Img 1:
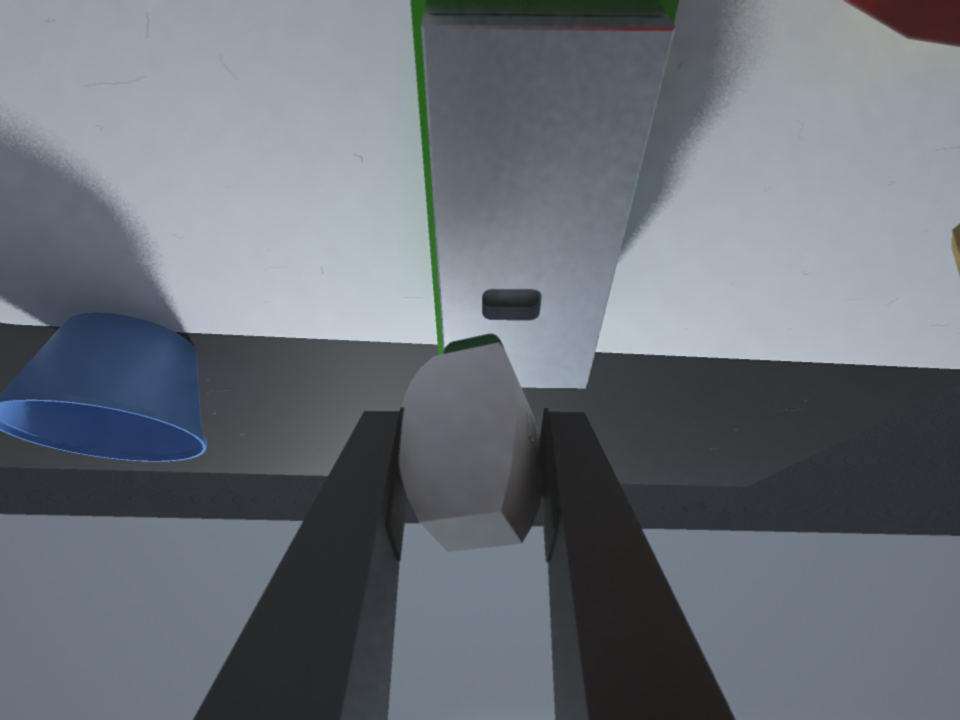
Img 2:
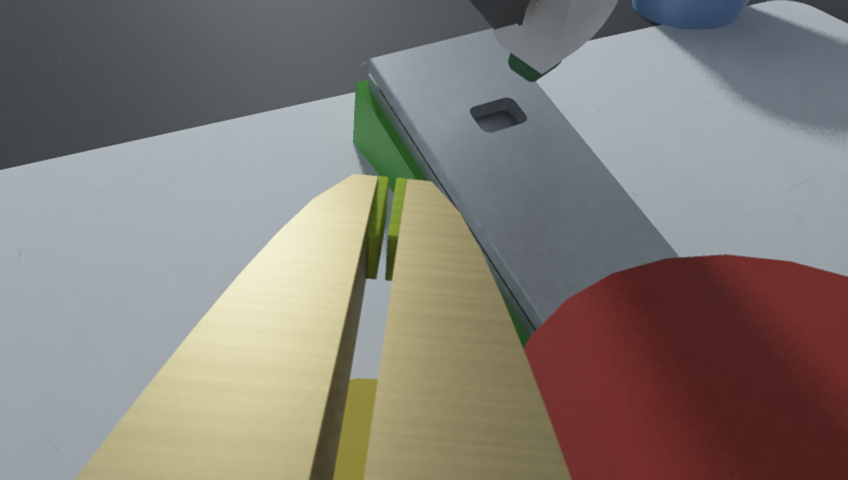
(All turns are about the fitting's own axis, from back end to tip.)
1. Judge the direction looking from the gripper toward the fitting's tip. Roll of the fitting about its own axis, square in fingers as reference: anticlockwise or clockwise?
Anticlockwise
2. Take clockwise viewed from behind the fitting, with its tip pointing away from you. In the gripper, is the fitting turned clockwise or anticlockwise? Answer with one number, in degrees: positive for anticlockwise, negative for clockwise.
18
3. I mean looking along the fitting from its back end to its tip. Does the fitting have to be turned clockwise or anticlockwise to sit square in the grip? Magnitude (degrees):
18° clockwise
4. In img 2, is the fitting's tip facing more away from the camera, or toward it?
Away
